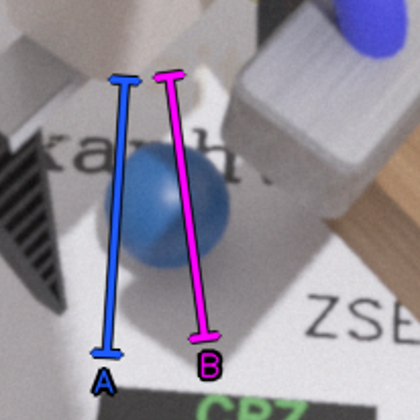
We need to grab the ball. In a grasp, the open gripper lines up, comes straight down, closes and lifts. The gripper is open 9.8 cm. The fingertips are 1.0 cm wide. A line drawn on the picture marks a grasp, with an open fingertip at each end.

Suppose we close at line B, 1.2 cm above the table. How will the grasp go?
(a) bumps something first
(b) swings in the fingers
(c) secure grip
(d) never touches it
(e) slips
c
